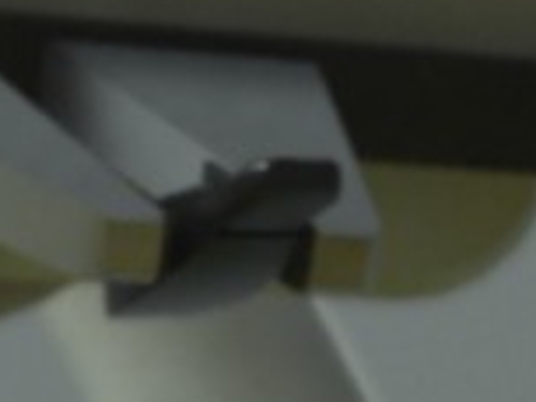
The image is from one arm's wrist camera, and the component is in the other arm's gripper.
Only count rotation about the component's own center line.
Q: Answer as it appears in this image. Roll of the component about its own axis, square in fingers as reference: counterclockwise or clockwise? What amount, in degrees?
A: counterclockwise, 4 degrees
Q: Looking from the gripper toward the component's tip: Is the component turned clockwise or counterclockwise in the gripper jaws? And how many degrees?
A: clockwise, 4 degrees
